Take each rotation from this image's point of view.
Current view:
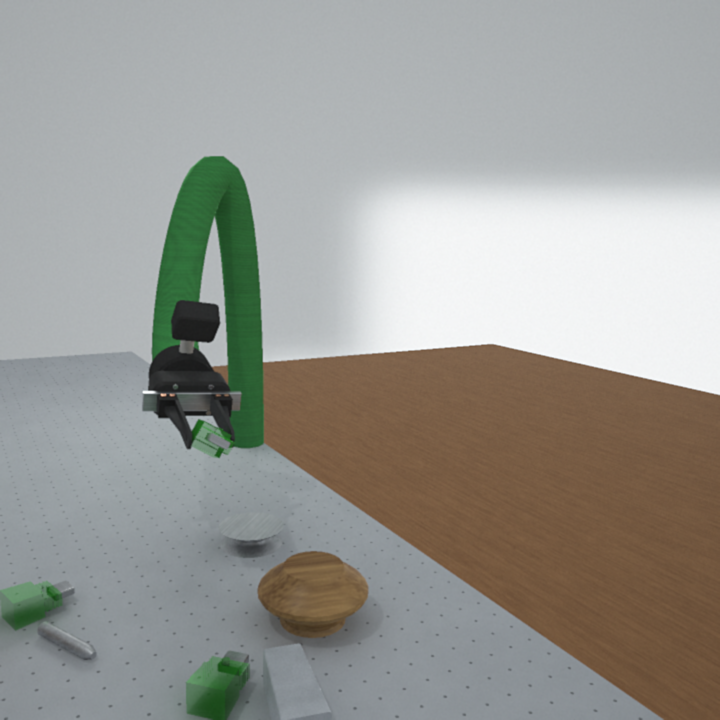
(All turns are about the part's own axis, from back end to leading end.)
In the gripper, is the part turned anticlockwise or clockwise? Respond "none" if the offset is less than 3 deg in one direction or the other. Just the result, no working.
Clockwise
